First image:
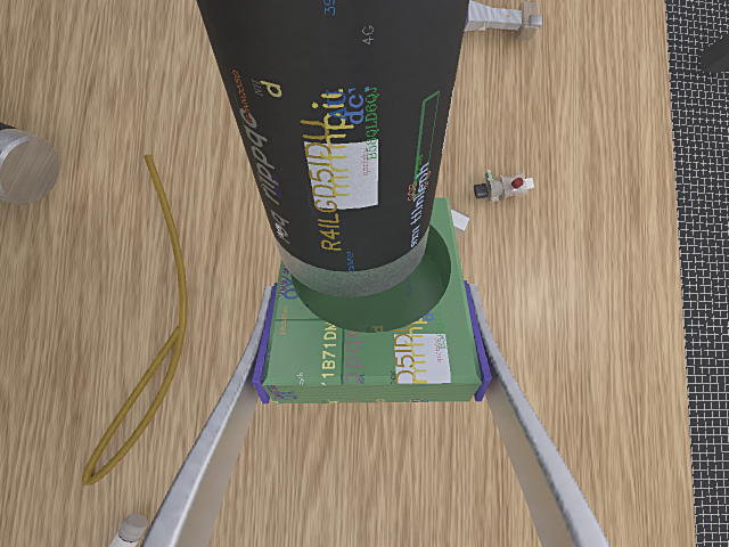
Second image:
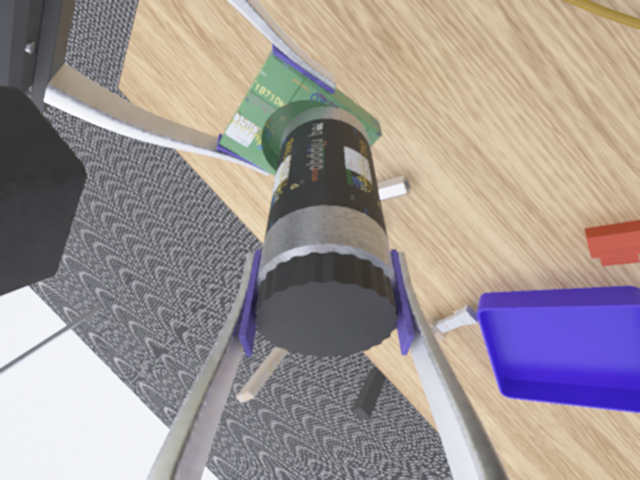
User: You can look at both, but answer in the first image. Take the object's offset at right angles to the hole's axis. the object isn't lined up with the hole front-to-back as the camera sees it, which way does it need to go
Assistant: forward, toward the camera
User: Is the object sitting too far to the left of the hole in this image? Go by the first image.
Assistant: Yes
